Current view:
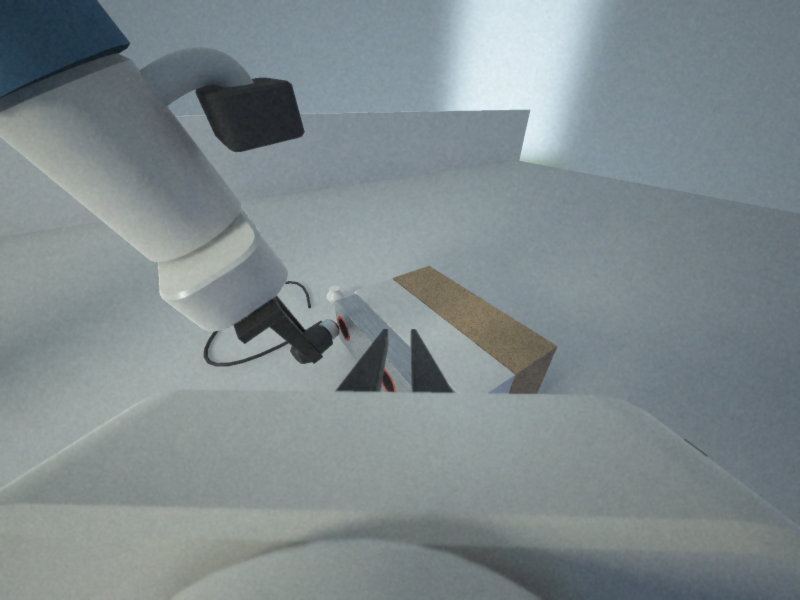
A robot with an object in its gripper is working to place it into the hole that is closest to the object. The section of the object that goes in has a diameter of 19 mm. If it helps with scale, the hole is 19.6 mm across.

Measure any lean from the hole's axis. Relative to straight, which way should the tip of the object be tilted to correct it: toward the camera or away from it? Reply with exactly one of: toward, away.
toward

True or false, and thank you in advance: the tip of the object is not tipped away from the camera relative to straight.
False

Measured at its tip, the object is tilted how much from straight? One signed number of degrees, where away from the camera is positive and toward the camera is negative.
+8°

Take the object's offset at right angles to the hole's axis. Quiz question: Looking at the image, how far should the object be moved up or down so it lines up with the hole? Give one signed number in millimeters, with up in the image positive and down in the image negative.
-6 mm

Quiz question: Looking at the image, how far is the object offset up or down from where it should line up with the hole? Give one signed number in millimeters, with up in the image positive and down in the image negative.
+6 mm

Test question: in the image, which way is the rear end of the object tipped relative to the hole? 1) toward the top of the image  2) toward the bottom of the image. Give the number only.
2

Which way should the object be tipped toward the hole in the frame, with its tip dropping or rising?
dropping
